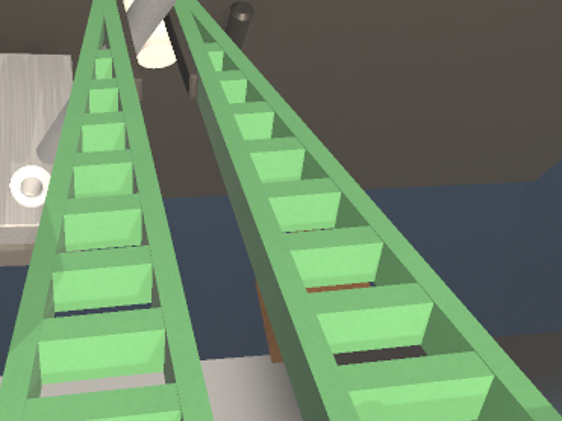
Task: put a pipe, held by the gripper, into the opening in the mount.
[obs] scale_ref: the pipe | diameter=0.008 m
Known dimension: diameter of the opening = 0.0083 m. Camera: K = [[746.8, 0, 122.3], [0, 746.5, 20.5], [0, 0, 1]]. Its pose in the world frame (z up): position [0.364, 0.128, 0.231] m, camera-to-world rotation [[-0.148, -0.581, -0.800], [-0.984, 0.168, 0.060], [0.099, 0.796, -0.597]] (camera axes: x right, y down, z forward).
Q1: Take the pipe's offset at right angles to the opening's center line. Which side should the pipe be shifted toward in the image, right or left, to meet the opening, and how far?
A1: Left, 3.2 mm
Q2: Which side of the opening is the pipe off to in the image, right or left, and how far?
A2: Right, 3.2 mm
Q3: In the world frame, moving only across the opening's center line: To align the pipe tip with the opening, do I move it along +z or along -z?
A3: -z
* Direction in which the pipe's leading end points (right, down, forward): [-0.35, 0.53, 0.77]
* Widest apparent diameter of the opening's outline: 22 px
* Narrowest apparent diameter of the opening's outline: 20 px
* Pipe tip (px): [48, 152]
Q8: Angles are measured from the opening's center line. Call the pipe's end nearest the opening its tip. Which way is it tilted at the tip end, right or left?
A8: left
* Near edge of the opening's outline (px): [29, 195]
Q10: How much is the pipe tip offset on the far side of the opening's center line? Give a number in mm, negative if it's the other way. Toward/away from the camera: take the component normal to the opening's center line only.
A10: -13.6
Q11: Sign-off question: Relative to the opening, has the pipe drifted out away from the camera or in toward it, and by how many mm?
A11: In toward the camera, 13.6 mm
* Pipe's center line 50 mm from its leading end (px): [100, 78]
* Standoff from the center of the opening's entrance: 53.9 mm
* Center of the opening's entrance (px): [31, 185]
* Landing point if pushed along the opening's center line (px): [32, 219]
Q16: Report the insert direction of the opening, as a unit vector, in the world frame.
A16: [-0.94, 0.33, 0.00]
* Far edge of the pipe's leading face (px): [51, 141]
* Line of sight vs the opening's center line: 25°
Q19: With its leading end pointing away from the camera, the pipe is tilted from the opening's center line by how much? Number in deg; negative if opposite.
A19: 2
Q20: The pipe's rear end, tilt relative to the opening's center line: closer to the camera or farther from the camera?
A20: Closer
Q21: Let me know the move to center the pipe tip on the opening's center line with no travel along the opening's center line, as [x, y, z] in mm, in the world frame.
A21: [0.0, 0.0, -13.9]
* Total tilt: 10°
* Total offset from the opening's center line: 13.9 mm
